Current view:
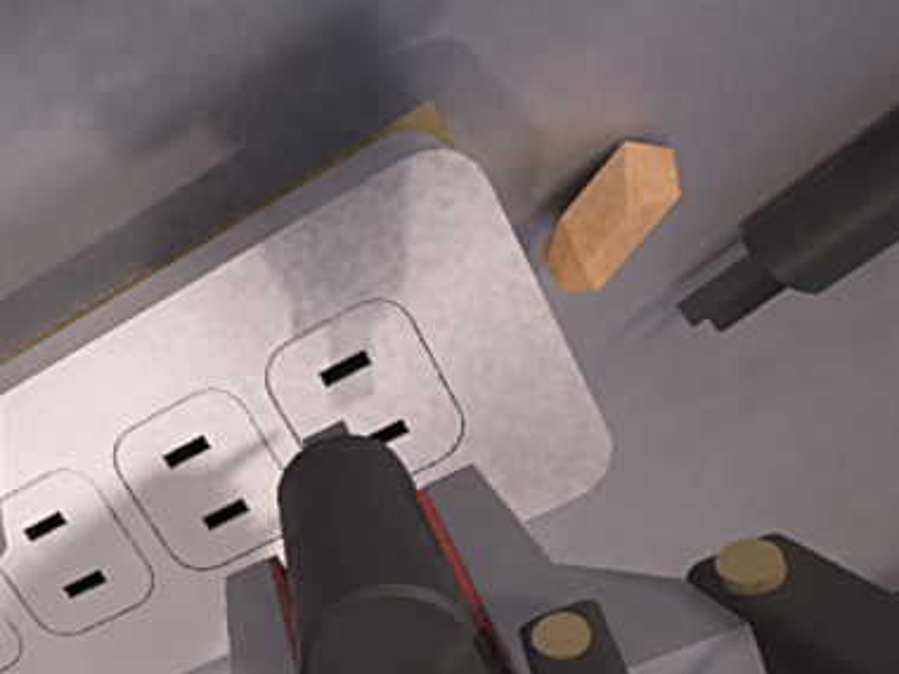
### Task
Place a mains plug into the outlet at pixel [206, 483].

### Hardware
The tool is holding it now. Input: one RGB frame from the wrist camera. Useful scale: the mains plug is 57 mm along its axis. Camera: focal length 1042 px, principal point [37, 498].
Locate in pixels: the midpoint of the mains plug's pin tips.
[344, 468]
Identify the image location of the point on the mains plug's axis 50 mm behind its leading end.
[402, 662]
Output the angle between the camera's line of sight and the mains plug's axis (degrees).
24°
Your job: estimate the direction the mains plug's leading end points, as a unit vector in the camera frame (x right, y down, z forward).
[0.15, -0.42, 0.90]
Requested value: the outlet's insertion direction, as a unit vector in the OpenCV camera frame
[0.14, -0.42, 0.89]
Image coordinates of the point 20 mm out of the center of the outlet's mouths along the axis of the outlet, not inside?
[206, 540]
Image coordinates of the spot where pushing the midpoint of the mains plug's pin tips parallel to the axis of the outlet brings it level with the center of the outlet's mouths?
[334, 436]
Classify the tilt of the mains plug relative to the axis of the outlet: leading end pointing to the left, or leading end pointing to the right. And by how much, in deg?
0°
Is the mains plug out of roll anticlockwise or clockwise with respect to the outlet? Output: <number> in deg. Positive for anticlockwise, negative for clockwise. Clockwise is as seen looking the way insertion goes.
-1
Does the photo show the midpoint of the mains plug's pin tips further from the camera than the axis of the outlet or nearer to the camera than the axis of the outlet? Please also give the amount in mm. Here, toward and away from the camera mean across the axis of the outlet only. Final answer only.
nearer, 4.8 mm
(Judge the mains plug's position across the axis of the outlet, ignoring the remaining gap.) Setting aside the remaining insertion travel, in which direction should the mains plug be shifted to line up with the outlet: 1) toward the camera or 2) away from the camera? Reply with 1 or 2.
2
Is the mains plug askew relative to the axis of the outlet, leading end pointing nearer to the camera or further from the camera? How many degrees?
0°
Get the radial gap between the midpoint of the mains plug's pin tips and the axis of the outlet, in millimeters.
21.2 mm
